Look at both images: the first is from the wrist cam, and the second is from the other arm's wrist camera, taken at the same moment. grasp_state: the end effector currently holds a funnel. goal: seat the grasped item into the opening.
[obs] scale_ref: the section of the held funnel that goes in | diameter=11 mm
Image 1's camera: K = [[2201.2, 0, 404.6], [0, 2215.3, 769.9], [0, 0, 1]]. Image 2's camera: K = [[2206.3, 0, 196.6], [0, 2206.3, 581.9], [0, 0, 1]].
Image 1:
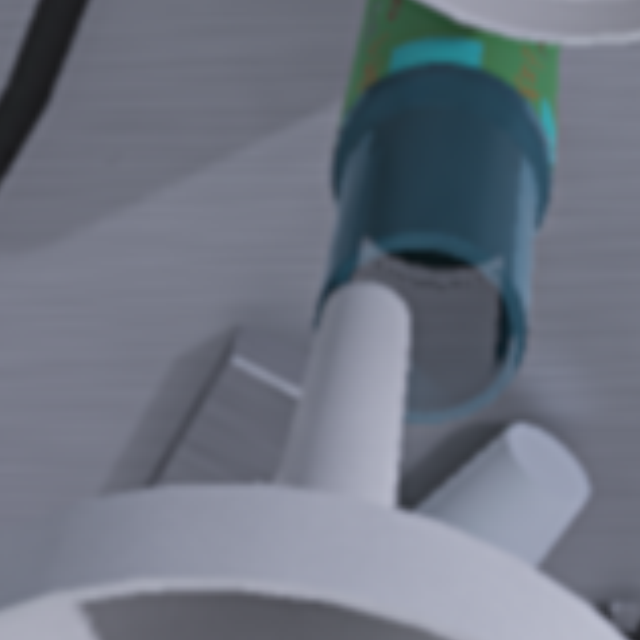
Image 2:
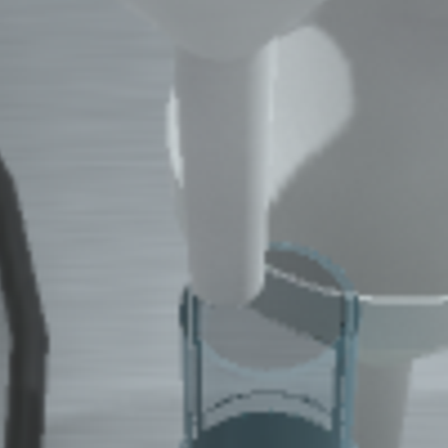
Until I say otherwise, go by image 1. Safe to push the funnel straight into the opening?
Not yet. Move the funnel 5.5 mm to the right. Then guide it straight in.
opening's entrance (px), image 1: [420, 332]
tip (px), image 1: [365, 323]
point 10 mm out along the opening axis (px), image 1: [413, 383]
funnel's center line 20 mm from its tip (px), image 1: [346, 429]
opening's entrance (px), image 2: [269, 308]
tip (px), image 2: [226, 278]
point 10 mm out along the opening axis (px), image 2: [270, 253]
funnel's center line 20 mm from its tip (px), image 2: [225, 161]
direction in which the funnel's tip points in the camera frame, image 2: [0.02, 0.53, 0.85]
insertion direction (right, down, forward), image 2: [0.02, 0.53, 0.85]
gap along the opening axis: 2.4 mm
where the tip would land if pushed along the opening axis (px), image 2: [227, 291]
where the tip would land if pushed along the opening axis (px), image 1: [367, 311]

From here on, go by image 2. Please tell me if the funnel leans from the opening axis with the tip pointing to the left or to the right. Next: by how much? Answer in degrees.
0°
